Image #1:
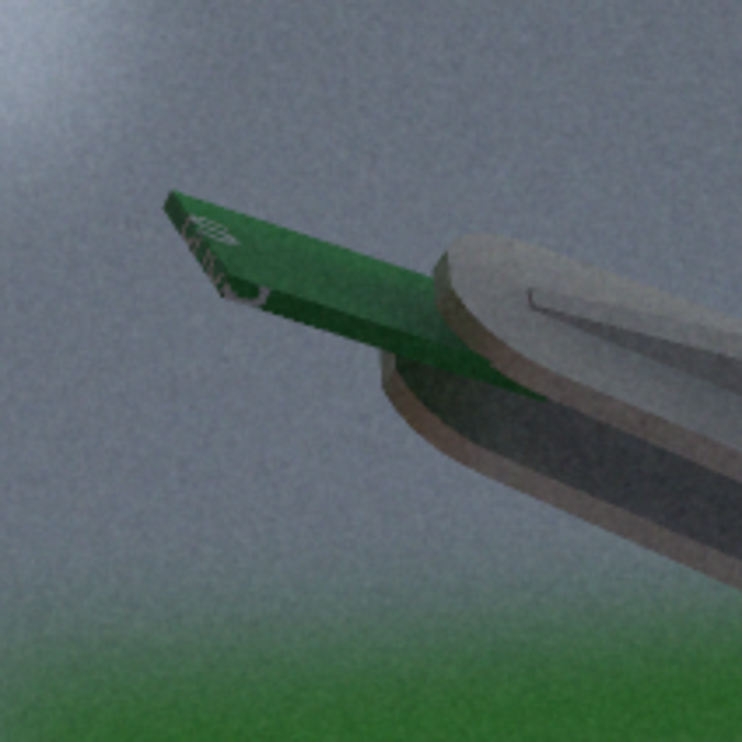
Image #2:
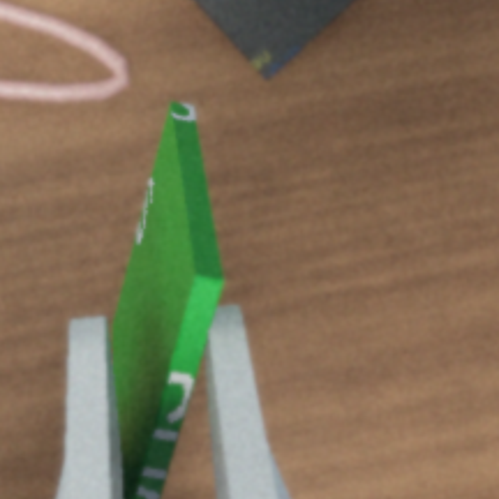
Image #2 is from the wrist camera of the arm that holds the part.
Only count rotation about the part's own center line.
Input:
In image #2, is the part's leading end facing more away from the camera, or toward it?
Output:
Away
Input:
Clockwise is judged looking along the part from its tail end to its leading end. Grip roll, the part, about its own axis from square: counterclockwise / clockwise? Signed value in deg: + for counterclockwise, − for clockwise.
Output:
-17
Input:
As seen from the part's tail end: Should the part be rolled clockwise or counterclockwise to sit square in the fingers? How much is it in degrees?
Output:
Counterclockwise, 17 deg
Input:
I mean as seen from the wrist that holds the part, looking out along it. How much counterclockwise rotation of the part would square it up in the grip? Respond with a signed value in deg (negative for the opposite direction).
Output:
17
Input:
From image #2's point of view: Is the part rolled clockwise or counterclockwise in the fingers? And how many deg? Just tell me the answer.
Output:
Clockwise, 17 deg
